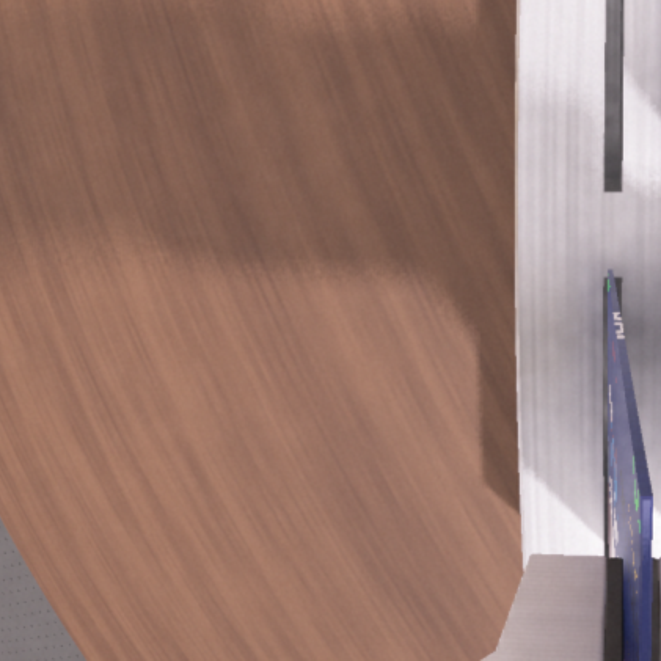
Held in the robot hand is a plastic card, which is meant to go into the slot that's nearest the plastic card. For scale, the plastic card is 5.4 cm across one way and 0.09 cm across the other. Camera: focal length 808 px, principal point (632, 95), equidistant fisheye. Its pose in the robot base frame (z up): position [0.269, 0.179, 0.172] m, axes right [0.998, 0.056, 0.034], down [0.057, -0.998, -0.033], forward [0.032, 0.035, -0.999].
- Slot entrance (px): (612, 430)
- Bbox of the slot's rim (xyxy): [603, 277, 622, 563]
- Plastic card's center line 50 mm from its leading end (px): (623, 561)
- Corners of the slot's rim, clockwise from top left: (603, 277), (622, 277), (620, 563), (603, 563)
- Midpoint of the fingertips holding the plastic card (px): (632, 590)
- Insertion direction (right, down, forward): [-0.03, 0.03, 1.00]
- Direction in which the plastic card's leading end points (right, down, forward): [-0.06, 0.03, 1.00]
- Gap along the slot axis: 0.2 mm
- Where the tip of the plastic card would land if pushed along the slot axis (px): (610, 416)
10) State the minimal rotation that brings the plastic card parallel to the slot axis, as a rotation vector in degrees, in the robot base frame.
[0, -1, 0]
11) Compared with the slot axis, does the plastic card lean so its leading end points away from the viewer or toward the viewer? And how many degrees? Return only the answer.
0°
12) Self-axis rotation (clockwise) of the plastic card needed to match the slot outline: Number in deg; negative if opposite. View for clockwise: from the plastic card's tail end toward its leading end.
0
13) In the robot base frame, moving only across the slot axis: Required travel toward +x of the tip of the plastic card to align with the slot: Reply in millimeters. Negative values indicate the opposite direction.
0.5
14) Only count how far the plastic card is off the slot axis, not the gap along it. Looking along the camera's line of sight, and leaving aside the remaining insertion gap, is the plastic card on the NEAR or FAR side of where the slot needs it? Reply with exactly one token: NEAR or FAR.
NEAR
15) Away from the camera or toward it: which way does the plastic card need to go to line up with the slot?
away
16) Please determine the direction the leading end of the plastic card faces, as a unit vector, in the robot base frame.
[-0.02, 0.00, -1.00]
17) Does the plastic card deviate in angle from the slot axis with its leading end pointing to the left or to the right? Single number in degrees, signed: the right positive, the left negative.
-1
